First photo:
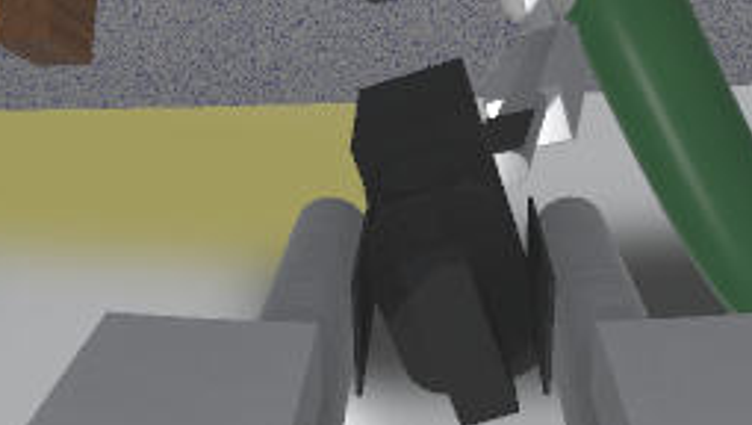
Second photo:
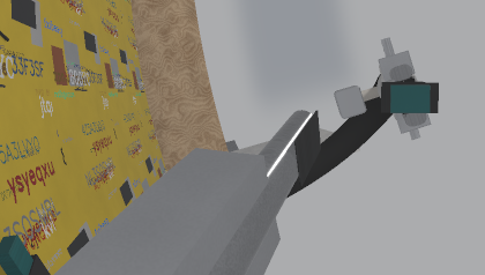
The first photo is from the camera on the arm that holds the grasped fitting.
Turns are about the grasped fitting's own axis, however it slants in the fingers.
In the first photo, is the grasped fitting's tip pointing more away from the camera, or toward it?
Away
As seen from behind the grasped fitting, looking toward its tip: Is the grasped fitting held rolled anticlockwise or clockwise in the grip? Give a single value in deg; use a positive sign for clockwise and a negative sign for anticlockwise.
-17.8
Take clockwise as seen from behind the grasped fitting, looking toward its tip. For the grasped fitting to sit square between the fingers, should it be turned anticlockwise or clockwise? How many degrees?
17.8 degrees clockwise
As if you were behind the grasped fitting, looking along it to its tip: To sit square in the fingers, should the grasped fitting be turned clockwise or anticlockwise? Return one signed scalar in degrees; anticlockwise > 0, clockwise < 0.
-17.8
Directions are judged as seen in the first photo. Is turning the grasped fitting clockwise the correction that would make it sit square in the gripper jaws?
Yes
